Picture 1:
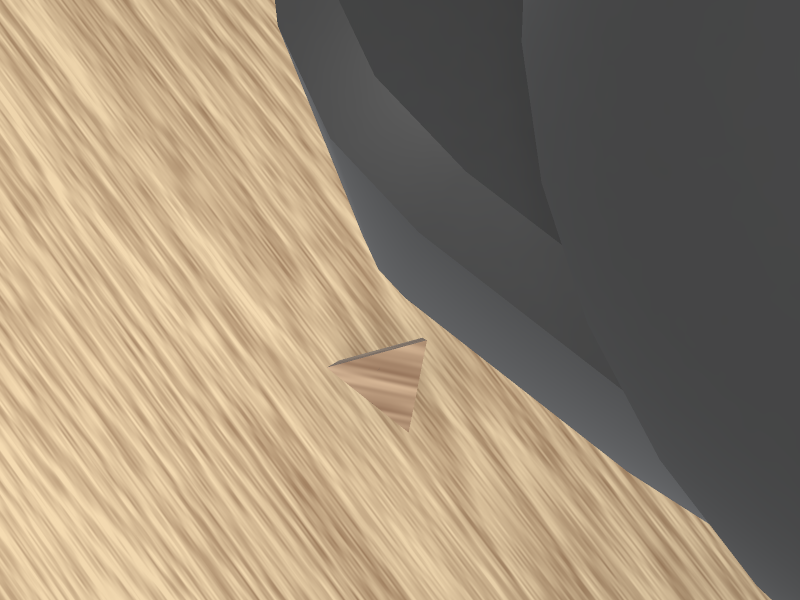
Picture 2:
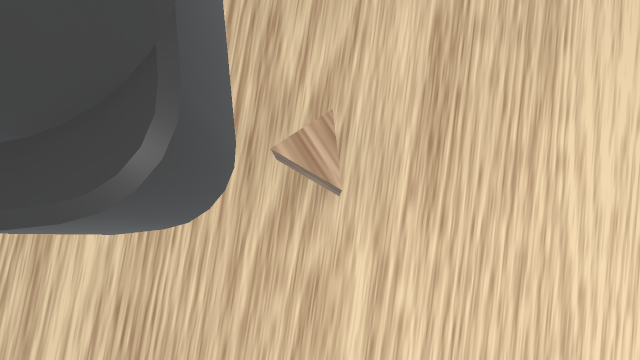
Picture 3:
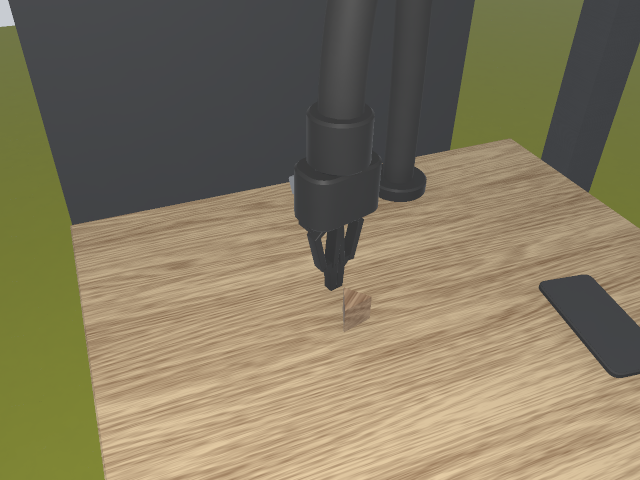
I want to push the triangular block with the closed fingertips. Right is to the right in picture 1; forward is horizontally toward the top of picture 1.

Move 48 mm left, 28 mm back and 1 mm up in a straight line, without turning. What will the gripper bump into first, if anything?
The triangular block
